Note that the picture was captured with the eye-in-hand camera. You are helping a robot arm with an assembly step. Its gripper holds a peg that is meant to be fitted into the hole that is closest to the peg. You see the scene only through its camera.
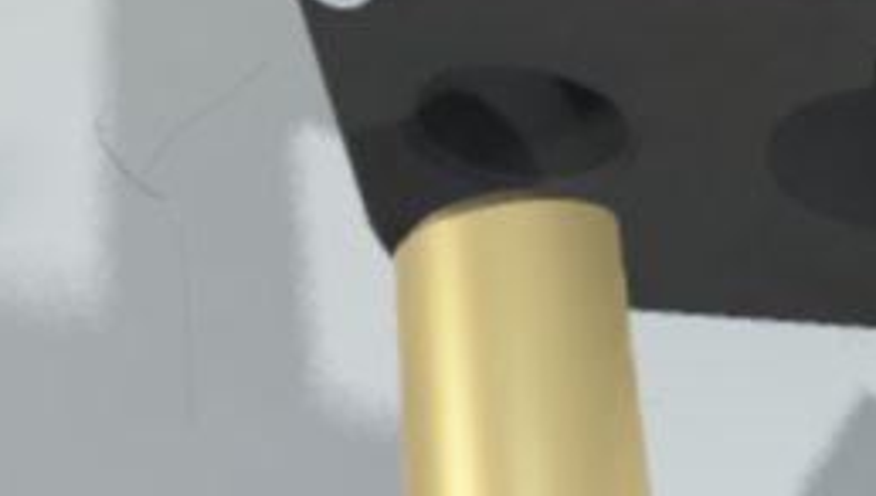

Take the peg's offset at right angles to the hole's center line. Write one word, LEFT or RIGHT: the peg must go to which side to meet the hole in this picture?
LEFT
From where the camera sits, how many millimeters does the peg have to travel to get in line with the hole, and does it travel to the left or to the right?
0.7 mm, to the left
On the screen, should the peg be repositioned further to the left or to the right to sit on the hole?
It should be repositioned further to the left.
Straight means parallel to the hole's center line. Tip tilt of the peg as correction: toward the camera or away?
As correction, the tip should be tilted 6.3° away from the camera.
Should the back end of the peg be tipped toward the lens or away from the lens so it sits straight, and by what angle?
Toward the lens, 6.3°
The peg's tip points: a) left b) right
a
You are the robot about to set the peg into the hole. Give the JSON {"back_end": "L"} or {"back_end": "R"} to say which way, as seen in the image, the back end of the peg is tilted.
{"back_end": "R"}
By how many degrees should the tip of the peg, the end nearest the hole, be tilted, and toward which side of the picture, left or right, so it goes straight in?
17.6° to the right
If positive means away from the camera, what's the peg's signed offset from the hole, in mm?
-1.4 mm
